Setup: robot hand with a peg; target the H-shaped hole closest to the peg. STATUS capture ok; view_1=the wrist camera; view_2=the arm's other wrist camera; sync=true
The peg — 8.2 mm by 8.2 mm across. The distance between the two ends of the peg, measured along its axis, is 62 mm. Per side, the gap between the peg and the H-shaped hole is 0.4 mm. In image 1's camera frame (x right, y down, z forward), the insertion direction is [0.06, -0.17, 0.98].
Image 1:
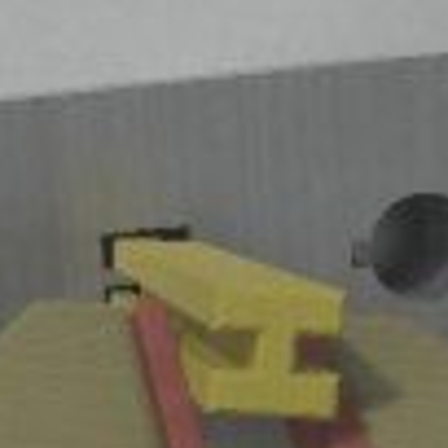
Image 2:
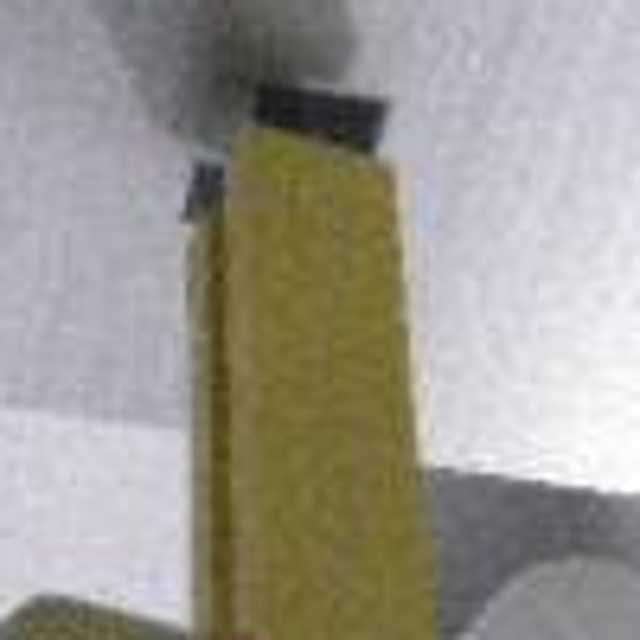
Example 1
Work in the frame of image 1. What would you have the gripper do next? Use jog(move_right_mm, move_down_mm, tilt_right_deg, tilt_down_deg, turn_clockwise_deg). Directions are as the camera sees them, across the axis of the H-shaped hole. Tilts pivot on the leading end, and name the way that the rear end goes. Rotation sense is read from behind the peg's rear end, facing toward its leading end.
jog(0.0, -0.3, 0, 2, -9)

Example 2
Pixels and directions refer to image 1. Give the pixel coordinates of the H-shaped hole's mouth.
(148, 274)

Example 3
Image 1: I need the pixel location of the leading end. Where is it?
(153, 281)

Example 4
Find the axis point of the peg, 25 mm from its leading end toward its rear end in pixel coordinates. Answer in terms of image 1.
(191, 303)

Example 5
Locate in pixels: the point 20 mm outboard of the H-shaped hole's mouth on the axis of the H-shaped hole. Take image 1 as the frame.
(176, 299)

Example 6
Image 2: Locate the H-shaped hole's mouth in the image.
(284, 162)

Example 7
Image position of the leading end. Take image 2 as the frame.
(288, 199)

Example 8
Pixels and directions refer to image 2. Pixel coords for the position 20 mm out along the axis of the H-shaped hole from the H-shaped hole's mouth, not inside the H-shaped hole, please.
(300, 395)

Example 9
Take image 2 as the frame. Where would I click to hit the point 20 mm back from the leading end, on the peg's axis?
(300, 452)

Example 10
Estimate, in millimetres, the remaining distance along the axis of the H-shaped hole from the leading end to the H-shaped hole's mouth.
3.8 mm

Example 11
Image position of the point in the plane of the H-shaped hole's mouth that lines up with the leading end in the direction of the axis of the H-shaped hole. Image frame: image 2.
(285, 158)

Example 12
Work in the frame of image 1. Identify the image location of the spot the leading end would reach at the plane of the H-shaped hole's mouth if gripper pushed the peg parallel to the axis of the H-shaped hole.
(149, 277)
